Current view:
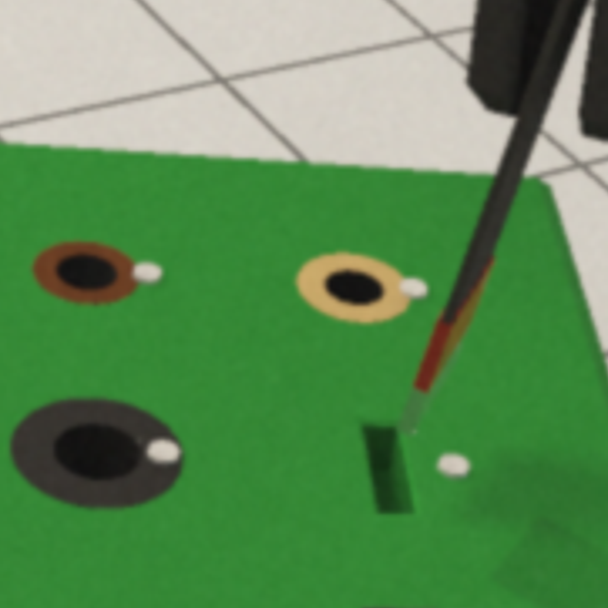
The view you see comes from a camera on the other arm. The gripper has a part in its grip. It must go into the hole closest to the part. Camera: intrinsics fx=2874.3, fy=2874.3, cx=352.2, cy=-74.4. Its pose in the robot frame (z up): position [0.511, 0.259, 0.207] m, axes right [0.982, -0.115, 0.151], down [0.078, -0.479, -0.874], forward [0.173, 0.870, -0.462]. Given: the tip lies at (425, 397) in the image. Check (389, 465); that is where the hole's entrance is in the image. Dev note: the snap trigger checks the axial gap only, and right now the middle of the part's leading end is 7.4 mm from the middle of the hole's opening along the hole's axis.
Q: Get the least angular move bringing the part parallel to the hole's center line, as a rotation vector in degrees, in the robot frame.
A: [-9, -4, 0]
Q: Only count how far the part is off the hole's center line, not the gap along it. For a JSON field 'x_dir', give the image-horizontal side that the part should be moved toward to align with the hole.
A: left
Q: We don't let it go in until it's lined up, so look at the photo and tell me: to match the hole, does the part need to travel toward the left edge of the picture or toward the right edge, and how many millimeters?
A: Toward the left edge, 1.5 mm
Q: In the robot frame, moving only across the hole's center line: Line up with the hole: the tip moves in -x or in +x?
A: -x
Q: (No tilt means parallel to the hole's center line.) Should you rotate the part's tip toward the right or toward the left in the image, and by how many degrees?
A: Toward the right, 7°
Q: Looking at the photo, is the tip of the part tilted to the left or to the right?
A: To the left.
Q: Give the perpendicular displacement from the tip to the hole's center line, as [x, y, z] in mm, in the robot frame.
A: [-0.9, 2.2, 0.0]
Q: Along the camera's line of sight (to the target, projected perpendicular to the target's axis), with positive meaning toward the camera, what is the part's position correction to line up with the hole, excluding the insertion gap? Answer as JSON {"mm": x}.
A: {"mm": -1.9}
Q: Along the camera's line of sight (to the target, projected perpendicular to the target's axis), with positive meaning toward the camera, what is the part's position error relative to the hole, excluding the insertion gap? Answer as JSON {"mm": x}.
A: {"mm": 1.9}
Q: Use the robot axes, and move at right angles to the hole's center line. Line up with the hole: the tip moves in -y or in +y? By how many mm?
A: +y, 2.2 mm
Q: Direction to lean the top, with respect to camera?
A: Away from the camera.
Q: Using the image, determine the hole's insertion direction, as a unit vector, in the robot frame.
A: [0.00, 0.00, -1.00]
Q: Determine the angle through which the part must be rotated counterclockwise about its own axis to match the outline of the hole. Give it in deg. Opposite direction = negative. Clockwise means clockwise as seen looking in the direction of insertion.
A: +28
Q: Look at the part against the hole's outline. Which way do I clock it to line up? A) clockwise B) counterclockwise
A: B
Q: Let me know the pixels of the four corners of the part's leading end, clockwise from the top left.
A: (440, 358), (454, 365), (411, 437), (396, 430)
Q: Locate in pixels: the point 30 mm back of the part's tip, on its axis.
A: (558, 44)
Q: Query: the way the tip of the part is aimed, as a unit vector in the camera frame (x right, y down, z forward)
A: [-0.24, 0.78, 0.58]
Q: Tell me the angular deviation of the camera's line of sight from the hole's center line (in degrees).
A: 52°
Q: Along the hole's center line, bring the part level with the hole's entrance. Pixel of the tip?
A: (407, 487)
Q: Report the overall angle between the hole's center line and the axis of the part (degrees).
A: 10°
